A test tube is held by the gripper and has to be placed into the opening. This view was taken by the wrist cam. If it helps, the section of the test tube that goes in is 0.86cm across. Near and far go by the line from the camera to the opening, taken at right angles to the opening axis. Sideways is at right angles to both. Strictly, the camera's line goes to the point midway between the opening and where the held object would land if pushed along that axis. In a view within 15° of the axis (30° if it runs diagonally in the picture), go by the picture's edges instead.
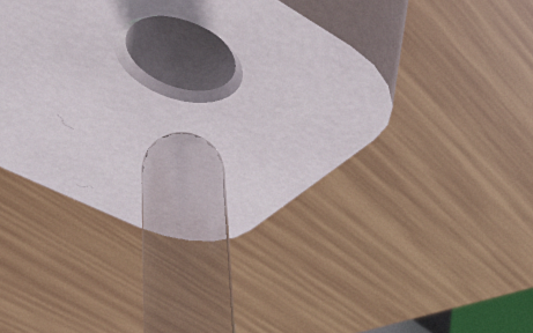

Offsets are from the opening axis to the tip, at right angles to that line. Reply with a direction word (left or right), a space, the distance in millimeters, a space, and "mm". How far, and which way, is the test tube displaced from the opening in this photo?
right 2.5 mm
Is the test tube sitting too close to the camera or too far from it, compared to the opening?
Too far
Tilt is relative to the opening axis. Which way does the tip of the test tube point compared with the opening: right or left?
Left
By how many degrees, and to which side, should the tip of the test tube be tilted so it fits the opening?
13° to the right
